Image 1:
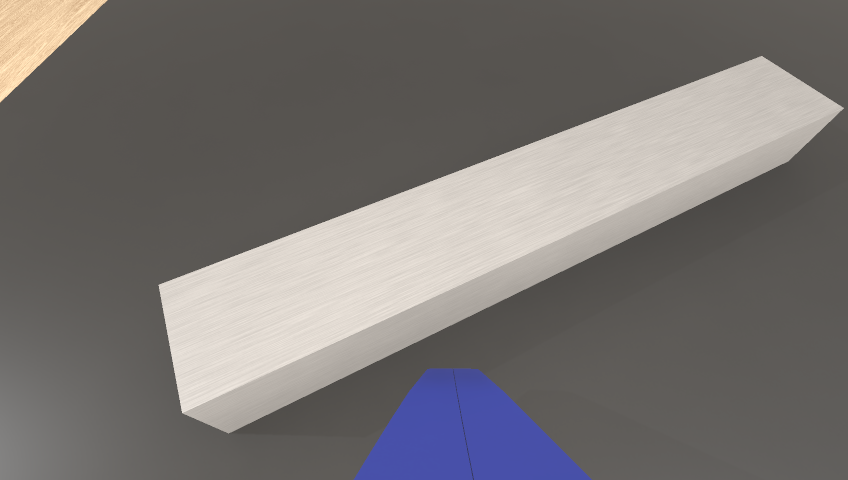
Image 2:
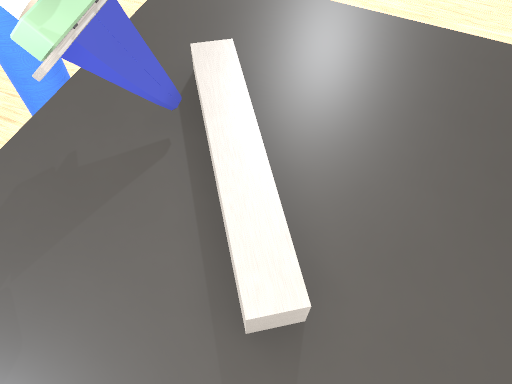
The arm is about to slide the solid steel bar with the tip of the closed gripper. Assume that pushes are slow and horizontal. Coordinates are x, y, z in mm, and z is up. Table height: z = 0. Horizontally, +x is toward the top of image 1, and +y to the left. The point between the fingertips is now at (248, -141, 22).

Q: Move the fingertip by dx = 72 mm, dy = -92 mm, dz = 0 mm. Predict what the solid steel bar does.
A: It slides along with almost no turn.

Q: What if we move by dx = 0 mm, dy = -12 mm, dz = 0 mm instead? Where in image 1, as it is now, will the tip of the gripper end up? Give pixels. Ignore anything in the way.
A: (491, 375)
